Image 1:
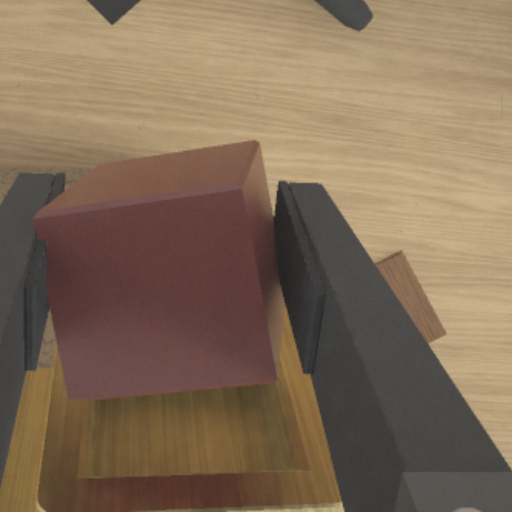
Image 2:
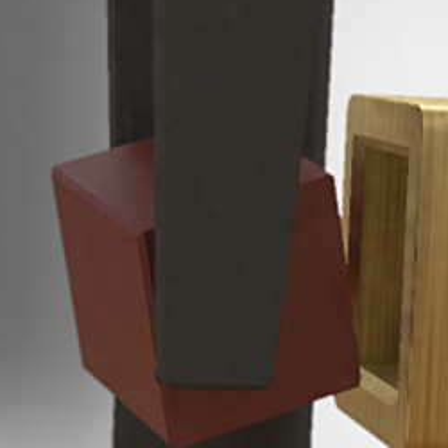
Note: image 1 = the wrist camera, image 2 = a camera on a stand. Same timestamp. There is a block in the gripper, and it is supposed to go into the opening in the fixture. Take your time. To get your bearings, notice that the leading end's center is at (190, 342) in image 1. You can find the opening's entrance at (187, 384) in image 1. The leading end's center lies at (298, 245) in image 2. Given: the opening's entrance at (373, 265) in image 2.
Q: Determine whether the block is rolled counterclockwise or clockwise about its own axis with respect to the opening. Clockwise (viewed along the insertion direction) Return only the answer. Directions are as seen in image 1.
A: clockwise
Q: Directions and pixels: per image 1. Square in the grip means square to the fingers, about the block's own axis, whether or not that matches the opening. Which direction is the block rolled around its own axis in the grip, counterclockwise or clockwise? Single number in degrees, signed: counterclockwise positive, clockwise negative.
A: -14
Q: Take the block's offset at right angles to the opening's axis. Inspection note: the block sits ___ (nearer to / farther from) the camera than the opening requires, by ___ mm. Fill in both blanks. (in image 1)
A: Nearer to, 3.0 mm
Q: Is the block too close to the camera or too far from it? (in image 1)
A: Too close
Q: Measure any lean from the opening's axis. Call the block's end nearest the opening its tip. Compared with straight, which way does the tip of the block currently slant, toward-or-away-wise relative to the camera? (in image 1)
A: Toward the camera
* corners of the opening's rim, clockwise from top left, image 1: (98, 322), (261, 321), (297, 461), (89, 468)
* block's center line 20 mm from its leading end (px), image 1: (171, 244)
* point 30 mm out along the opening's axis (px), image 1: (197, 260)
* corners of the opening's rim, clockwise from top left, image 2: (354, 145), (405, 158), (394, 396), (344, 363)
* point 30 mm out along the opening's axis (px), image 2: (196, 259)
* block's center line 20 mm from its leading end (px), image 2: (189, 279)
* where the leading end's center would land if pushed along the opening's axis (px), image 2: (375, 248)
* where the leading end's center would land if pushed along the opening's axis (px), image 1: (186, 395)
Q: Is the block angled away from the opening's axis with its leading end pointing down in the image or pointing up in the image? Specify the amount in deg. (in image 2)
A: 18° up
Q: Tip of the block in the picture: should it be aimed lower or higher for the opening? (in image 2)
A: lower
